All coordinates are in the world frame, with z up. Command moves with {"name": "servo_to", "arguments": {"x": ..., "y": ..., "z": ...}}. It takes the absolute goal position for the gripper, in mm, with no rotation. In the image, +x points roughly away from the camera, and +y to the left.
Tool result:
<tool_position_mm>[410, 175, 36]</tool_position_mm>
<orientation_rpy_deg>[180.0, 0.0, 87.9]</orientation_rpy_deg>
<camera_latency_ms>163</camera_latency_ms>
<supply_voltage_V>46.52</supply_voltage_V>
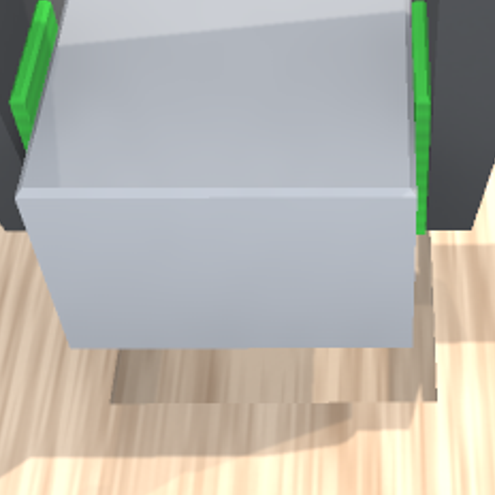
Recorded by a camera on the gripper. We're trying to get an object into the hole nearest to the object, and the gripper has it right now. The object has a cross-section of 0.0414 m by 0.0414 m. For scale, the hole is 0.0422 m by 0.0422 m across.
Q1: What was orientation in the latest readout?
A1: [180.0, 0.0, 87.9]
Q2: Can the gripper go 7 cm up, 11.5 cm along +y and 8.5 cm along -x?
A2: {"name": "servo_to", "arguments": {"x": 325, "y": 290, "z": 106}}
